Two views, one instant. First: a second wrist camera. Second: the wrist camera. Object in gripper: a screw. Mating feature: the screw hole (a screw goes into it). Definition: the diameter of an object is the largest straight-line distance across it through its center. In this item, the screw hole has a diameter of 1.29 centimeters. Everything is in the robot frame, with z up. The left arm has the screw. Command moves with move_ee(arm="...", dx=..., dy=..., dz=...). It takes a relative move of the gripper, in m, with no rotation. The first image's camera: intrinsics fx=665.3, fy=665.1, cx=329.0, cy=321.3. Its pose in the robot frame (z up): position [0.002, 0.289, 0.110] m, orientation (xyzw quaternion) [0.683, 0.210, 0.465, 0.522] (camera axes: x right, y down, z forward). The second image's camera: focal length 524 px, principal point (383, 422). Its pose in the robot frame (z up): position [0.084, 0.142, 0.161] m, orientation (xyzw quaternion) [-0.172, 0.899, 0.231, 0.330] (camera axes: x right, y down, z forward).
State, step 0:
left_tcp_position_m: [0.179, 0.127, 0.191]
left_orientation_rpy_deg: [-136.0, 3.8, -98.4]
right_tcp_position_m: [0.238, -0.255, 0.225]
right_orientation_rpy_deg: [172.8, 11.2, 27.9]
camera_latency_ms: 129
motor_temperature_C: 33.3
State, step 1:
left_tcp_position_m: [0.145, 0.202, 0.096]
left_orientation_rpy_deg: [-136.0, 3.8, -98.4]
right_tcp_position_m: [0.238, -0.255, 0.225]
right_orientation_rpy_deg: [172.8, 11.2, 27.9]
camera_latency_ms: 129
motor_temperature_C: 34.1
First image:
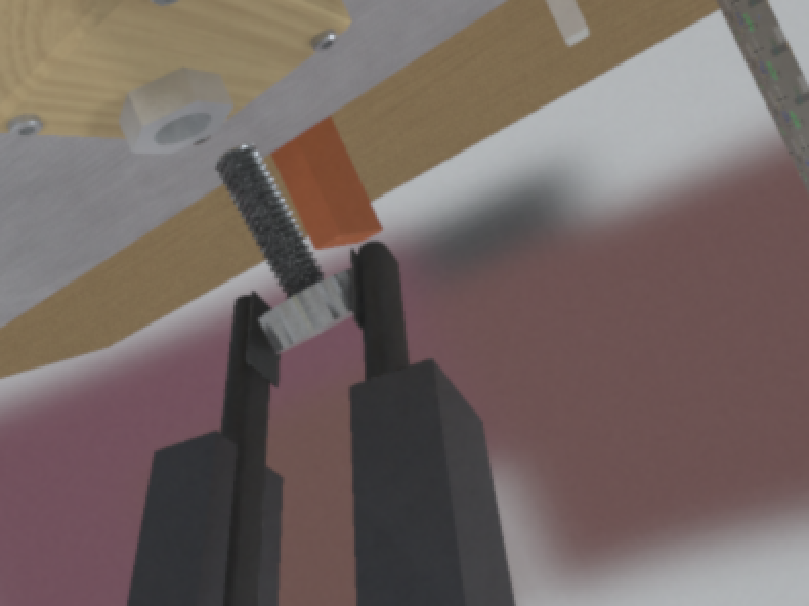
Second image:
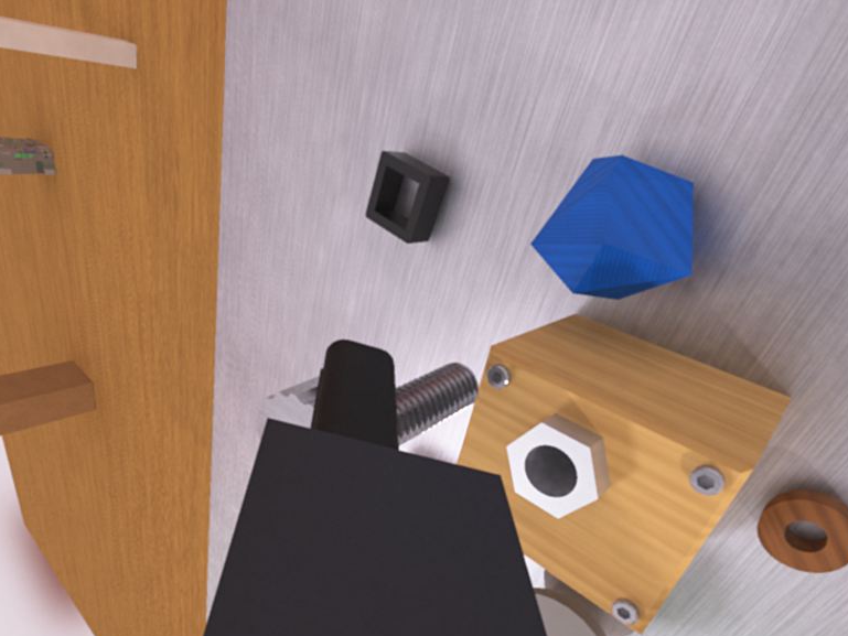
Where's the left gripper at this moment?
[0.145, 0.202, 0.096]
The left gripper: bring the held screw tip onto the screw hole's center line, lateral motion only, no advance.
move_ee(arm="left", dx=-0.028, dy=0.009, dz=0.000)
